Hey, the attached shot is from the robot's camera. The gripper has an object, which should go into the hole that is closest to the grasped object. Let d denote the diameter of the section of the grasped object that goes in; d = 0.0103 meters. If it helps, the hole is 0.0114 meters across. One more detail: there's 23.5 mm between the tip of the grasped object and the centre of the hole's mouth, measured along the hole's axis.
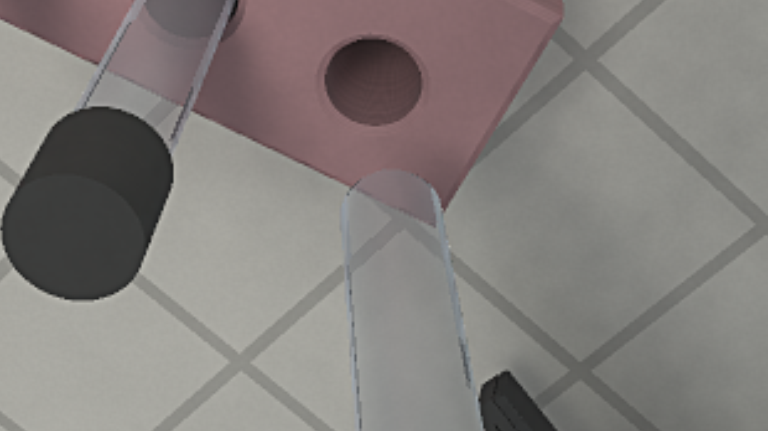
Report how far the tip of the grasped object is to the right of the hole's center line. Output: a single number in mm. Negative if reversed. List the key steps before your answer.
Leading end at (390, 209), hole at (372, 86)
Gap along the axis ≈ 23.5 mm
Pushed straight in, it lands at (404, 103)
Its miss has a component of 34.2 px to the right
Scale that way ≈ 8.64 px/mm
Offset = 34.2 / 8.64 = 4.0 mm
Final answer: 4.0
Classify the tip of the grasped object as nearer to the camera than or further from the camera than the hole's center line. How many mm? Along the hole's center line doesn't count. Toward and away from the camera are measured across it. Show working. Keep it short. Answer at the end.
Leading end at (390, 209), hole at (372, 86)
Gap along the axis ≈ 23.5 mm
Pushed straight in, it lands at (404, 103)
Its miss has a component of 12.1 px further from the camera
Scale that way ≈ 7.69 px/mm
Offset = 12.1 / 7.69 = 1.6 mm
Final answer: Further, 1.6 mm
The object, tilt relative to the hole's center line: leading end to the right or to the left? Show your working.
Leading end at (390, 209)
30 mm back along its center line: (413, 391)
If it were straight, that would be at (365, 395)
The difference has a component of 47.1 px to the right
At about 11.92 px/mm, that's 47.1 / 11.92 = 4.0 mm
Its tail end leans asin(4.0 / 30) = 8° that way, so its leading end points to the left
Final answer: Left
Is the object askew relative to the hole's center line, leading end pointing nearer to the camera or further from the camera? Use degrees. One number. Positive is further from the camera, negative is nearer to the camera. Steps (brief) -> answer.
Leading end at (390, 209)
30 mm back along its center line: (413, 391)
If it were straight, that would be at (365, 395)
The difference has a component of 9.8 px nearer to the camera
At about 9.71 px/mm, that's 9.8 / 9.71 = 1.0 mm
Its tail end leans asin(1.0 / 30) = 2° that way, so its leading end points further from the camera
Final answer: 2
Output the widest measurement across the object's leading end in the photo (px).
91 px
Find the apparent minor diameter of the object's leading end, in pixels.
79 px
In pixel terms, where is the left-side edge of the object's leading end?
(345, 205)
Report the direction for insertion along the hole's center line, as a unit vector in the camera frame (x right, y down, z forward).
[0.10, -0.38, 0.92]
